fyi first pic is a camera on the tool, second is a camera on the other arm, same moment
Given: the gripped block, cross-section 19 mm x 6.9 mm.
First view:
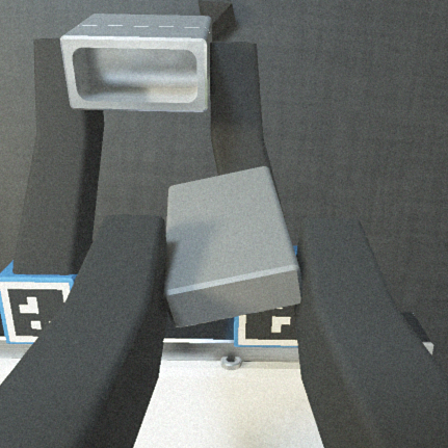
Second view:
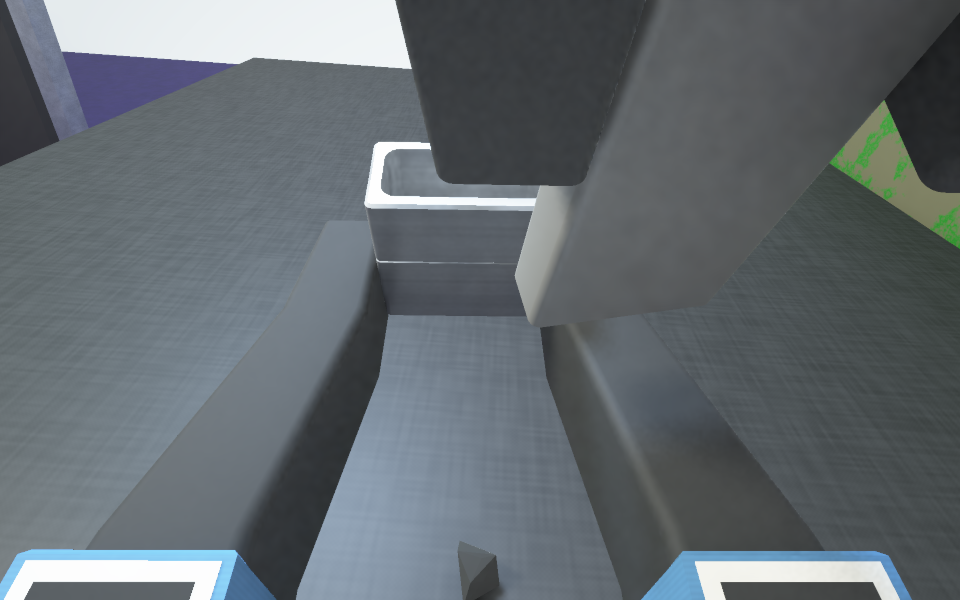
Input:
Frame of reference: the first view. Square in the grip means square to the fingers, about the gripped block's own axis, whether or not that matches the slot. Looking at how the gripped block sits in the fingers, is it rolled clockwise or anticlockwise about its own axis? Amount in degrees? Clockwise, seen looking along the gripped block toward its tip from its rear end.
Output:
12° anticlockwise
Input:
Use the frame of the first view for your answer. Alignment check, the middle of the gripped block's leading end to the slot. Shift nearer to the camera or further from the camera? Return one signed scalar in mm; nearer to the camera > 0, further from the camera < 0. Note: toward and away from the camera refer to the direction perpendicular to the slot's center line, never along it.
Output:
15
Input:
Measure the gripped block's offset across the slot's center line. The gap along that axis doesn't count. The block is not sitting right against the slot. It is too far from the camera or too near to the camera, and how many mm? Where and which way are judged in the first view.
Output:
Too far from the camera, by 15 mm.
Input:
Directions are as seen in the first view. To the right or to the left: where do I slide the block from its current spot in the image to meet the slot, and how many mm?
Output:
To the left, 19 mm
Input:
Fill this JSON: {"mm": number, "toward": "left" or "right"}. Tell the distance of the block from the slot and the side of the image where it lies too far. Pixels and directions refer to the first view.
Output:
{"mm": 19, "toward": "right"}
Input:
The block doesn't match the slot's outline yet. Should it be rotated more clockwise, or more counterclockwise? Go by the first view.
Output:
It should be rotated more clockwise.
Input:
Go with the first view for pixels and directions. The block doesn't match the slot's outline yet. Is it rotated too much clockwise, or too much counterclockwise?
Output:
It's rotated too much counterclockwise.
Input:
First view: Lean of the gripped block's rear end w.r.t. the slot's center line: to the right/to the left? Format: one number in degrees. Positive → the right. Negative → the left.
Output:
5
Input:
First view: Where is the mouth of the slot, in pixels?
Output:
[135, 75]
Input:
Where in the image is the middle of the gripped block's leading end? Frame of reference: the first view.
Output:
[221, 191]
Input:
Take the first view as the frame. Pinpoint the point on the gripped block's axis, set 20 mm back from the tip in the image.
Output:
[228, 247]
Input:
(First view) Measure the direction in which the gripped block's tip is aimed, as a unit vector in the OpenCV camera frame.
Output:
[-0.08, -0.59, 0.81]
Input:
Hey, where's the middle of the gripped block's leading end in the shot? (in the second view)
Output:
[610, 289]
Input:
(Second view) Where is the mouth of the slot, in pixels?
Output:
[465, 172]
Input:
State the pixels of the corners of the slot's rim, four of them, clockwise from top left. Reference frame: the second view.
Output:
[385, 148], [545, 151], [551, 199], [378, 196]
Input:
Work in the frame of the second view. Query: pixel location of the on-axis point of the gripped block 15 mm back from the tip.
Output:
[673, 178]
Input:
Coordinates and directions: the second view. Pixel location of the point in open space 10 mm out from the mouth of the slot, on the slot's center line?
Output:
[466, 102]
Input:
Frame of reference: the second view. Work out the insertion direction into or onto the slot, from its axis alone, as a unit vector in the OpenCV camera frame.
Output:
[-0.03, 0.57, 0.82]
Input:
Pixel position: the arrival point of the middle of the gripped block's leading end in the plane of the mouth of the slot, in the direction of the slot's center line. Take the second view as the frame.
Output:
[604, 304]
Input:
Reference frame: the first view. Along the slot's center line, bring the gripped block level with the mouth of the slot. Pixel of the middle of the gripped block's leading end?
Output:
[221, 185]
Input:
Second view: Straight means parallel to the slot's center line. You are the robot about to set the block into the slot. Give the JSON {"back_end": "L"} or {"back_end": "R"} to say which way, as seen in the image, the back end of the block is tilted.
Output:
{"back_end": "R"}
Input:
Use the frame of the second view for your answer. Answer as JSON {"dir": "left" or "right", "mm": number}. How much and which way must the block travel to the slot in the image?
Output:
{"dir": "left", "mm": 18}
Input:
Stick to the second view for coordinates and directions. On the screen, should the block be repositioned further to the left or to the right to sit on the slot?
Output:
It should be repositioned further to the left.
